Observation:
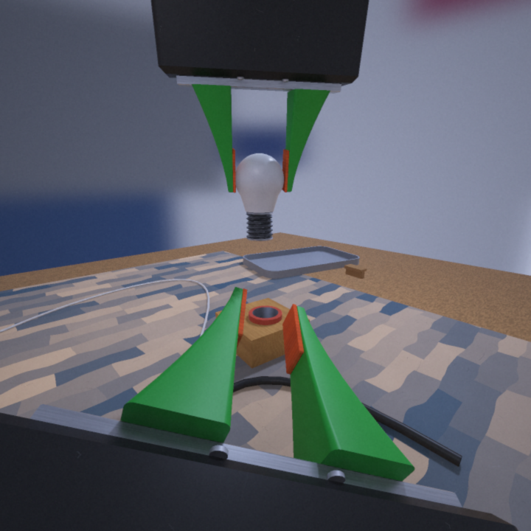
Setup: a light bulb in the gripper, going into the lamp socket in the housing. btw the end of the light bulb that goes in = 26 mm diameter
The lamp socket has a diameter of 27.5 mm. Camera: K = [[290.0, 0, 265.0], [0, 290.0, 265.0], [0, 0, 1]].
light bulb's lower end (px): [259, 238]
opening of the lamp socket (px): [265, 312]
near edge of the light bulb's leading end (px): [259, 241]
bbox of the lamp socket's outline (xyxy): [252, 307, 278, 318]
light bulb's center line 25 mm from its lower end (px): [259, 212]
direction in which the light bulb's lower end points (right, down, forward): [0.00, 0.96, 0.27]
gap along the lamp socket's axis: 80.1 mm
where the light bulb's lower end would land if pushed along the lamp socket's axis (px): [260, 315]
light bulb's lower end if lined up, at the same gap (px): [265, 237]

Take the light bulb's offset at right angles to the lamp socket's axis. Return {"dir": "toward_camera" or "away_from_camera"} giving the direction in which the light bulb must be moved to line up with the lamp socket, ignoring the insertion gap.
{"dir": "away_from_camera"}

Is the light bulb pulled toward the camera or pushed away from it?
pulled

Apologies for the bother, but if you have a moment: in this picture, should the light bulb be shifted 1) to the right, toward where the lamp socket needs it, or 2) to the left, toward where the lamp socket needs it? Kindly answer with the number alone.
1

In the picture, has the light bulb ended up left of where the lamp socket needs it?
Yes
